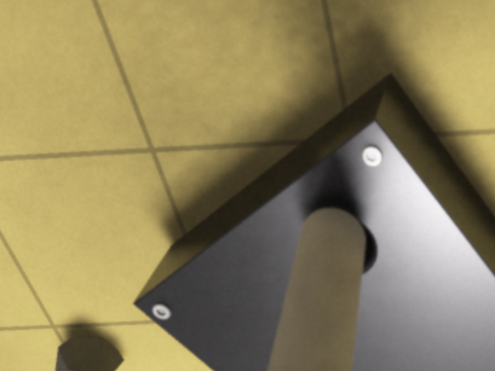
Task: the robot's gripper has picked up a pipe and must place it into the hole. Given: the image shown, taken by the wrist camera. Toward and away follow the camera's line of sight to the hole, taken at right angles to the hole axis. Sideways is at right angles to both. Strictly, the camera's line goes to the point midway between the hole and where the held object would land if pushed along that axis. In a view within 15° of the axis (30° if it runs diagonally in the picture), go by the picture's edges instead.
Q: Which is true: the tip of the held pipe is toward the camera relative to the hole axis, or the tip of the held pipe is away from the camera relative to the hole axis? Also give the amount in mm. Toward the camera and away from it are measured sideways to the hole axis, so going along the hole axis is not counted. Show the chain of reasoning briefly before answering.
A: Tip at [333, 238], hole at [342, 247]
Gap along the axis ≈ 4.7 mm
Pushed straight in, it lands at [336, 228]
Its miss has a component of 15.2 px toward the camera
Scale that way ≈ 3.65 px/mm
Offset = 15.2 / 3.65 = 4.2 mm
Answer: Toward, 4.2 mm
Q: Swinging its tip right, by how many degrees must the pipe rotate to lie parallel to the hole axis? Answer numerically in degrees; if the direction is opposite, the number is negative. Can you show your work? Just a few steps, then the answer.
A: Tip at [333, 238]
30 mm back along its center line: [321, 308]
If it were straight, that would be at [309, 308]
The difference has a component of 11.4 px right
At about 5.1 px/mm, that's 11.4 / 5.1 = 2.2 mm
Its rear end leans asin(2.2 / 30) = 4° that way, so its tip points left
Answer: 4
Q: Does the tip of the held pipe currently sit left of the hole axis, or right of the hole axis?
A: Left
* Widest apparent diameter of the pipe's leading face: 66 px
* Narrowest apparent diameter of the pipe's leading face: 56 px
